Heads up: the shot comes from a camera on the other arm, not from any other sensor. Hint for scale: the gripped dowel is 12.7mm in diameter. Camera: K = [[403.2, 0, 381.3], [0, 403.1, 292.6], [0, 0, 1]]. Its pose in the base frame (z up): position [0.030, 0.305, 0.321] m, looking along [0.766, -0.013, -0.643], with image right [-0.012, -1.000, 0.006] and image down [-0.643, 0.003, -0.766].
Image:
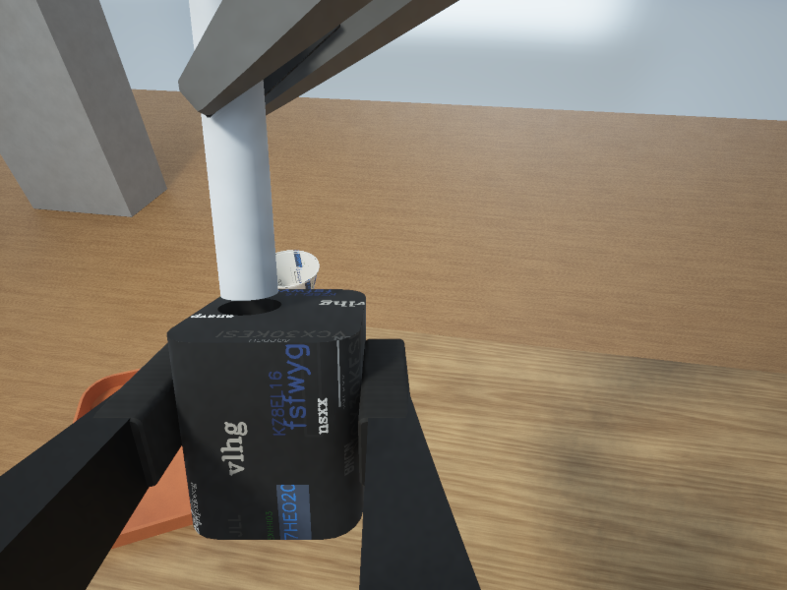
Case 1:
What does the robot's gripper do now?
It's lined up and straight, so guide it straight in.

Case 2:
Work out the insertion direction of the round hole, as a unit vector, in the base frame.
[-0.43, 0.00, -0.90]

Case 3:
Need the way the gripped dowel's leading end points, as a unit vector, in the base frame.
[-0.43, 0.00, -0.90]

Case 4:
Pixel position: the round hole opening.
(250, 306)

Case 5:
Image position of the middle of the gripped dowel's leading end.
(250, 293)

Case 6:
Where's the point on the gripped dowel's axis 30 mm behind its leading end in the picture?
(238, 157)

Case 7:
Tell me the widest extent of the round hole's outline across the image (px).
64 px

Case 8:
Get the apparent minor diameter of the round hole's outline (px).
16 px

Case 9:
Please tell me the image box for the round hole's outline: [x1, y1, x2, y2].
[217, 298, 281, 315]

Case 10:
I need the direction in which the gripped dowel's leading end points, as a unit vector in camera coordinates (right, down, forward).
[0.00, 0.97, 0.25]

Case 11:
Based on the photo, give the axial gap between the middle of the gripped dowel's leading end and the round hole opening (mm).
3.1 mm

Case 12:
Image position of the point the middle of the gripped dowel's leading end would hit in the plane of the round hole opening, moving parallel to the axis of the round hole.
(251, 306)

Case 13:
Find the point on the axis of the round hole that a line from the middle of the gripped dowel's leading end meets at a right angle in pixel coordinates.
(249, 293)
